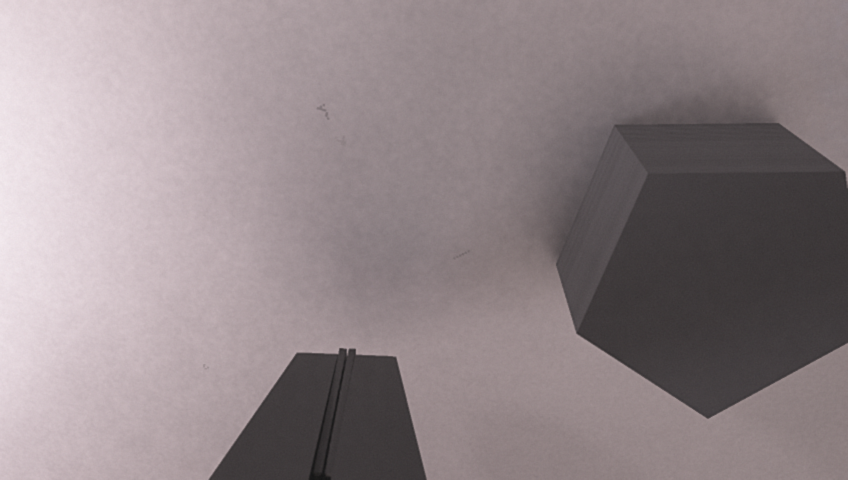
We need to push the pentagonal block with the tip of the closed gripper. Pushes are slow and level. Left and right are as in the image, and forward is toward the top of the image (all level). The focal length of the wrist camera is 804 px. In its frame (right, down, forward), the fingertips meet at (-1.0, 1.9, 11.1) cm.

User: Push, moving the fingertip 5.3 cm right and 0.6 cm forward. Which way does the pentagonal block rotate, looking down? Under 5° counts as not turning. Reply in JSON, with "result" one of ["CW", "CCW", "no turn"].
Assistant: {"result": "CCW"}
